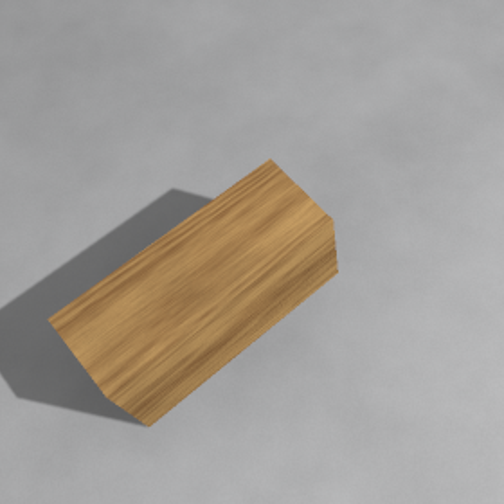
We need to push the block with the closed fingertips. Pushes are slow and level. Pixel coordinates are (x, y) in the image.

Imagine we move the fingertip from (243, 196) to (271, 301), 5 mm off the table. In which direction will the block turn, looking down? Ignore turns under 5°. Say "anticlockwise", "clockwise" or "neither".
clockwise
